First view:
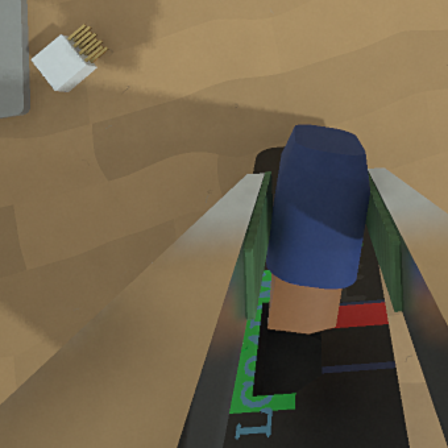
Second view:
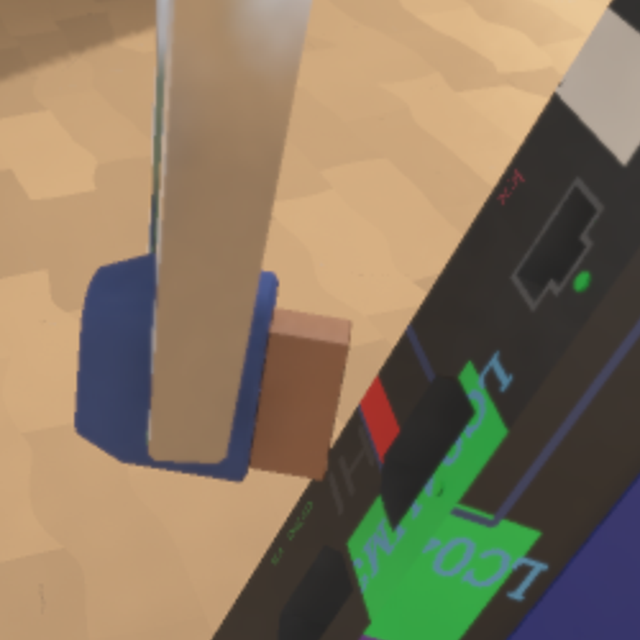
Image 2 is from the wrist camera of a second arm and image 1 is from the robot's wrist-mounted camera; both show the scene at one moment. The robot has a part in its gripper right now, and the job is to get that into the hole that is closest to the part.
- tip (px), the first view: [301, 302]
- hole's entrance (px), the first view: [289, 342]
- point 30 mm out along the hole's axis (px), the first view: [270, 218]
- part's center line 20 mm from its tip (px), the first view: [318, 194]
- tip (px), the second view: [338, 392]
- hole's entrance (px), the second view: [420, 444]
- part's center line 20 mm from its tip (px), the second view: [175, 365]
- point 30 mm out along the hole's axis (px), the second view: [198, 364]
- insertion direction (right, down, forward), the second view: [0.89, 0.28, 0.35]
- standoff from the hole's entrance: 11.4 mm
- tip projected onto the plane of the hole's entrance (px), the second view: [418, 422]
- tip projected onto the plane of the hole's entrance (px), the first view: [307, 346]
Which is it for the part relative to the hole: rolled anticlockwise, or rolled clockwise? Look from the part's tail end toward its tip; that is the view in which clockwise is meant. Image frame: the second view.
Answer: anticlockwise
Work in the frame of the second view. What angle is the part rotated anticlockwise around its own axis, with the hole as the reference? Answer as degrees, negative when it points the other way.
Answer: 2
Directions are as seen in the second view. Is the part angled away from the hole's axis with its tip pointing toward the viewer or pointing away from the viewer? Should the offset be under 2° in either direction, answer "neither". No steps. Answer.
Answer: toward
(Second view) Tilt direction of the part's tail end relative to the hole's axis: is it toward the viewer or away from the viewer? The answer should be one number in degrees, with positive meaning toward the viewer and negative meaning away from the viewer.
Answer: -22
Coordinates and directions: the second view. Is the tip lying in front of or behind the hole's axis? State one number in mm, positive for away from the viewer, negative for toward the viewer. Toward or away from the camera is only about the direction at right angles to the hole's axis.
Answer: 2.6
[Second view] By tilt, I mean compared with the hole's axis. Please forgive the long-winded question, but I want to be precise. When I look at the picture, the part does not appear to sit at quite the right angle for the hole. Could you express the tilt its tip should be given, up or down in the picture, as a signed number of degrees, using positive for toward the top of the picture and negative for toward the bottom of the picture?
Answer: -11°
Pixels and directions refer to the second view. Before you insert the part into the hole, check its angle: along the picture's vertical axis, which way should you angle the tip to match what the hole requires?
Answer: Down
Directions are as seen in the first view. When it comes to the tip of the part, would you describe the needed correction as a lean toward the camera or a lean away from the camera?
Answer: Away
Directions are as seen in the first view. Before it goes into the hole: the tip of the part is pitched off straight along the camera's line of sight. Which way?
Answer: Toward the lens
